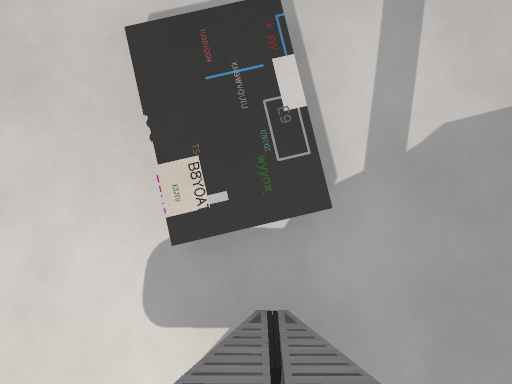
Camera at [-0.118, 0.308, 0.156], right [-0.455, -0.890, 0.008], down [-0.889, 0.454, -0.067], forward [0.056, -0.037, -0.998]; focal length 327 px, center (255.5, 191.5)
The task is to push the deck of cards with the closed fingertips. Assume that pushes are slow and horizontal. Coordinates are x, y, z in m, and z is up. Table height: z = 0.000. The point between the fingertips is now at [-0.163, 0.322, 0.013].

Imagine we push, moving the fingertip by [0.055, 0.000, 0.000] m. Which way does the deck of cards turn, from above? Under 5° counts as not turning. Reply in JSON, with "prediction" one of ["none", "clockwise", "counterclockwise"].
{"prediction": "clockwise"}
